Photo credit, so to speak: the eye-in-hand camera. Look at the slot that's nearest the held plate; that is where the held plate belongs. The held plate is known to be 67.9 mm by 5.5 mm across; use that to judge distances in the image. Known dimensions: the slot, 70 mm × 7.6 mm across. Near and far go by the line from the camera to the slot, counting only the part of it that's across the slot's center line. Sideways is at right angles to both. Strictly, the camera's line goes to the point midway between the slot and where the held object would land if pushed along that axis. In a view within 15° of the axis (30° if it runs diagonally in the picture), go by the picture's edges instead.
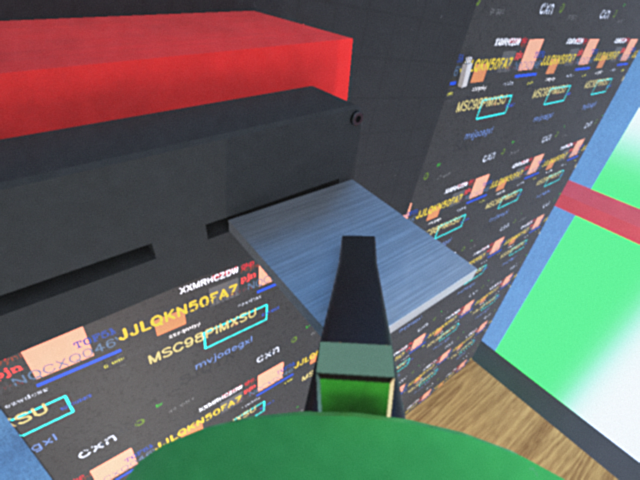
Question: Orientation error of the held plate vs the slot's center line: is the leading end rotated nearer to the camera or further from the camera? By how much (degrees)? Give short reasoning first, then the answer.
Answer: If it were straight, the held plate would be seen about 47° from end-on
It's seen about 49° from end-on
Its back end leans 49 - 47 = 2° further from the camera, so its leading end points nearer to the camera
Final answer: Nearer, 2°
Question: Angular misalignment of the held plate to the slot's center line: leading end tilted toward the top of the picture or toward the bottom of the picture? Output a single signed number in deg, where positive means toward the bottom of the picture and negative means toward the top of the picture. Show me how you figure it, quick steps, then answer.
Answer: Leading end at x=296, y=202
50 mm back along its center line: x=370, y=267
If it were straight, that would be at x=371, y=261
The difference has a component of 5.4 px toward the bottom of the picture
At about 2.62 px/mm, that's 5.4 / 2.62 = 2.1 mm
Its back end leans asin(2.1 / 50) = 2° that way, so its leading end points toward the top of the picture
Final answer: -2
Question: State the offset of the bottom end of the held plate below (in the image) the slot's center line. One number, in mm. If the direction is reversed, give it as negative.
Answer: -6.1
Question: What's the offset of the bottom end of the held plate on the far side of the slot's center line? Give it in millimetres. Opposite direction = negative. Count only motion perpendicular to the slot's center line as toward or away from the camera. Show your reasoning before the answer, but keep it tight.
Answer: Leading end at x=296, y=202, slot at x=279, y=206
Gap along the axis ≈ 2.0 mm
Pushed straight in, it lands at x=293, y=200
Its miss has a component of 7.5 px further from the camera
Scale that way ≈ 1.54 px/mm
Offset = 7.5 / 1.54 = 4.9 mm
Final answer: 4.9
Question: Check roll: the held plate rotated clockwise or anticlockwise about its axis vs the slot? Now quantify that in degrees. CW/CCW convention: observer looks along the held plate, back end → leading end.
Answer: Clockwise, 1°
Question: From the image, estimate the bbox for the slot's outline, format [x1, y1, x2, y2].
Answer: [205, 178, 339, 239]
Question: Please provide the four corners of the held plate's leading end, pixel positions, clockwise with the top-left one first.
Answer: x=228, y=219, x=351, y=179, x=350, y=188, x=229, y=230
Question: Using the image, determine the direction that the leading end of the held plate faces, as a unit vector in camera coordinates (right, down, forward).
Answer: [-0.61, -0.56, 0.56]
